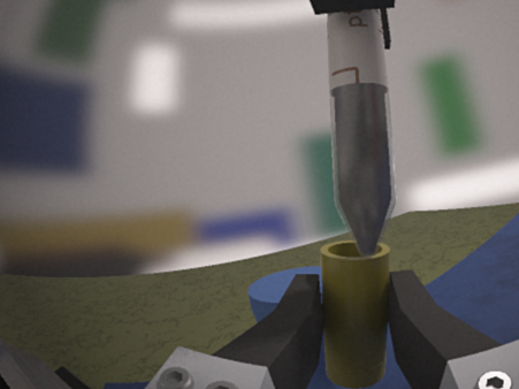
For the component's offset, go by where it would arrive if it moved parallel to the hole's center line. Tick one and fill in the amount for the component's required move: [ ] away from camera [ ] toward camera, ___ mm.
Away from camera, 9 mm
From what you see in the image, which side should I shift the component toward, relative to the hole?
The left
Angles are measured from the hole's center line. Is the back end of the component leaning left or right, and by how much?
Left, 2°
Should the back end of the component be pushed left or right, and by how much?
Right, 2°
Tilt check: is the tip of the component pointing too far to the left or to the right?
right
